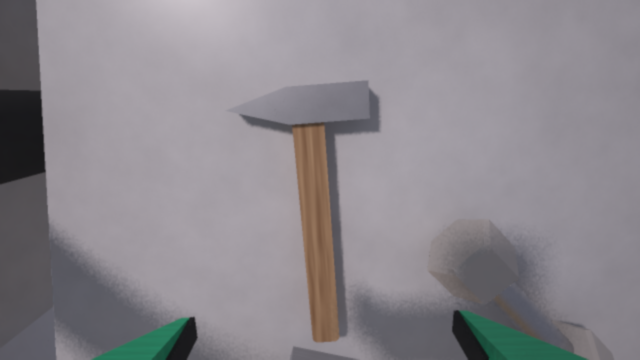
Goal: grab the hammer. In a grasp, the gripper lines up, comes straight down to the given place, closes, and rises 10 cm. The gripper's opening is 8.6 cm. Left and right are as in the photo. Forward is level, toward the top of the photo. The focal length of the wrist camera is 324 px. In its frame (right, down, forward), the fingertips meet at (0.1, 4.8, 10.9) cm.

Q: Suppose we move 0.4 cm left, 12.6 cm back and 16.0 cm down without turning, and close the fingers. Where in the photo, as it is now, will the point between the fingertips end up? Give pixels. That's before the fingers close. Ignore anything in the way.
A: (316, 323)

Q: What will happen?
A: It swings in the fingers, since they grip too far from its center of mass.

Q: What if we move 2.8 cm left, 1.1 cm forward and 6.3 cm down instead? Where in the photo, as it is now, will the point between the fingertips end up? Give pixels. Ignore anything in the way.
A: (267, 222)
